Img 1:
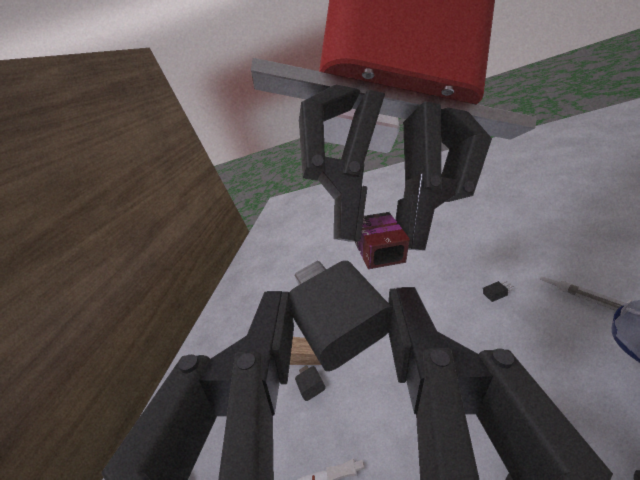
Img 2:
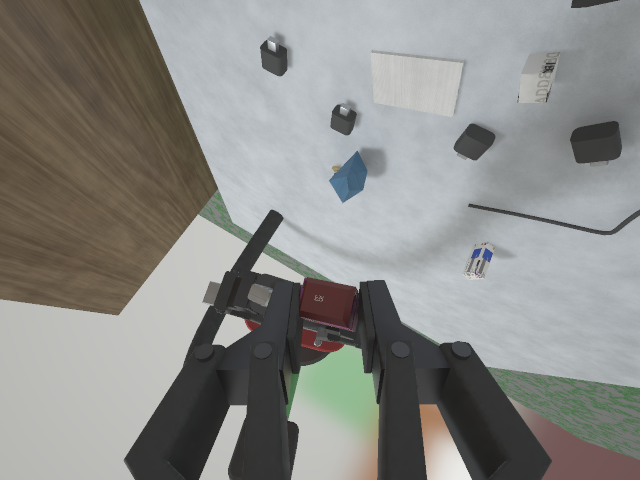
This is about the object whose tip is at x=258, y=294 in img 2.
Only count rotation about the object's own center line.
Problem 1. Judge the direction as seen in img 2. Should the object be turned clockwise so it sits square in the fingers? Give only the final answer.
no
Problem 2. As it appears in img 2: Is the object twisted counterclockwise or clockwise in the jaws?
clockwise
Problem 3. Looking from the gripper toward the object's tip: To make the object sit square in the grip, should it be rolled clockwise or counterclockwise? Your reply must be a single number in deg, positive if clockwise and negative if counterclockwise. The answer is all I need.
7
